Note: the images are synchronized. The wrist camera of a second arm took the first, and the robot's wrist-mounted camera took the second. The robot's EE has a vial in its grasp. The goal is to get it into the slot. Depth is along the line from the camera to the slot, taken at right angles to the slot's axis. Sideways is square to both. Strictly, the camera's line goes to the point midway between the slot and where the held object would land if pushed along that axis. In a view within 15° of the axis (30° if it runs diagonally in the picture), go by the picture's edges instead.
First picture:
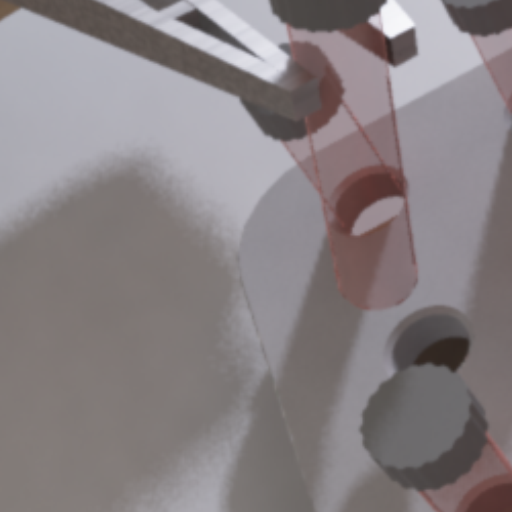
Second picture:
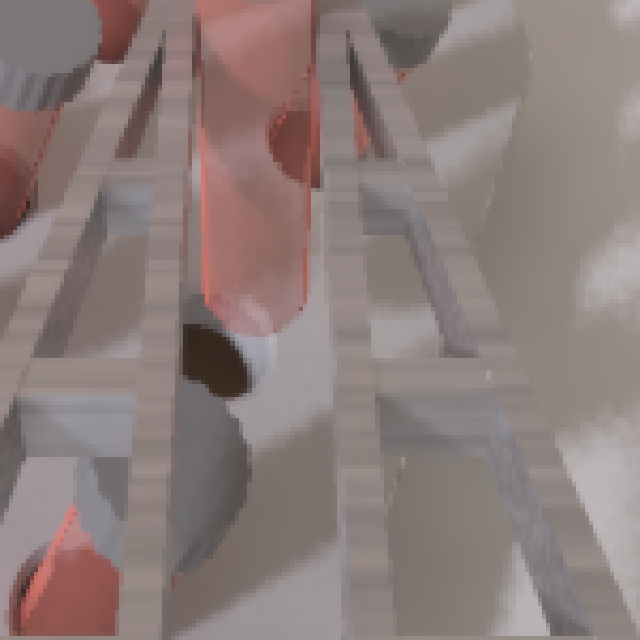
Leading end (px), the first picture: [378, 284]
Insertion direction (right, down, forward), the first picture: [0.30, 0.53, 0.79]
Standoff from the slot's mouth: 12.9 mm
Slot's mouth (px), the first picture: [428, 346]
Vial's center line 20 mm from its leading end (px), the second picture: [255, 149]
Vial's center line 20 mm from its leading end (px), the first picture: [358, 165]
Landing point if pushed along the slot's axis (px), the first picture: [417, 336]
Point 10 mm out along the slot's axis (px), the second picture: [248, 286]
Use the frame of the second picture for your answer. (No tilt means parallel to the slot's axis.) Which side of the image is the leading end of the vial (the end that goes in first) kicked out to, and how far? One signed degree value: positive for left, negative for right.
-18°
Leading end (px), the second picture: [255, 293]
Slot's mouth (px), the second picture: [218, 340]
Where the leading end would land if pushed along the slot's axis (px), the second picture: [216, 363]
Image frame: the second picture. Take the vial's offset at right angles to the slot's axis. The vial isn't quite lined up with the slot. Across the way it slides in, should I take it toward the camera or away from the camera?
away
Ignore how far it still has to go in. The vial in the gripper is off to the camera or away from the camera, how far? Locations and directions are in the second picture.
To the camera, 2.4 mm.
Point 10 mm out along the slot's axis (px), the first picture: [399, 306]
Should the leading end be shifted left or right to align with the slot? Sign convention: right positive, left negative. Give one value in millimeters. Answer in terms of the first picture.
0.4
